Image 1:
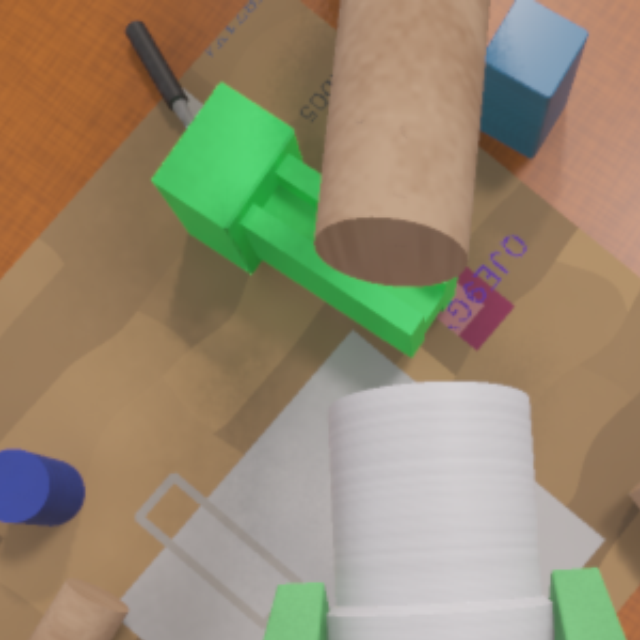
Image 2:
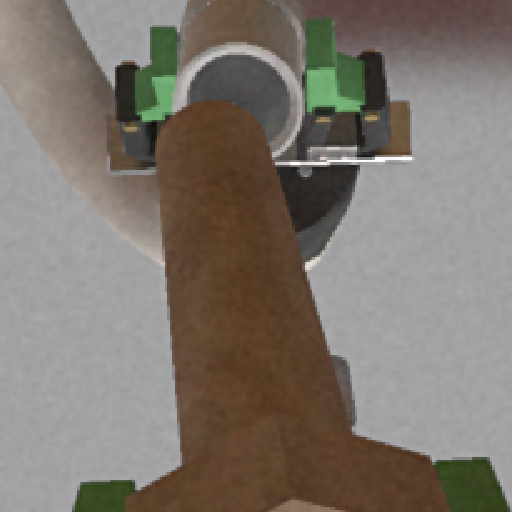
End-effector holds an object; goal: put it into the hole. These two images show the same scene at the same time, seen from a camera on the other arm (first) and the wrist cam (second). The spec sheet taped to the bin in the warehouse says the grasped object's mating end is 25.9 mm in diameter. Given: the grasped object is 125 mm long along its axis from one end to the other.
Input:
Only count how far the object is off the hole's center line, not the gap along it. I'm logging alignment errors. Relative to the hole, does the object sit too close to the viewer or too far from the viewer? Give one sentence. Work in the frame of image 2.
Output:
It sits too close to the viewer.
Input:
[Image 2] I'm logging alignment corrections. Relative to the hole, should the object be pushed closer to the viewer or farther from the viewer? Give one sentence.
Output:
It should be pushed farther from the viewer.
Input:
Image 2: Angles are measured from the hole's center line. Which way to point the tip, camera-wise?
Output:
Toward the camera.
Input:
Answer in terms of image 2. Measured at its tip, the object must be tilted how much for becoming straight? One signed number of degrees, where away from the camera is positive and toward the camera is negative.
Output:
-3°
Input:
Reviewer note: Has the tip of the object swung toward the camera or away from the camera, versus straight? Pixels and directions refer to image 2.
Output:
The tip has swung 3° away from the camera.
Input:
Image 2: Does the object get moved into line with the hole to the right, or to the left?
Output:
right
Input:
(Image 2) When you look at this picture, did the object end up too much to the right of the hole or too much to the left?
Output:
left
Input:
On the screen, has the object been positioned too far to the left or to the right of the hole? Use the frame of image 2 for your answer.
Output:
It has been positioned too far to the left.
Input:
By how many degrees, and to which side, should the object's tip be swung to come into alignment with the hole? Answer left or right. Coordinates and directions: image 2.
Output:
8 degrees, right
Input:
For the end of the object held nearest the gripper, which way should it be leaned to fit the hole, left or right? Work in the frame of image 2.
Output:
left
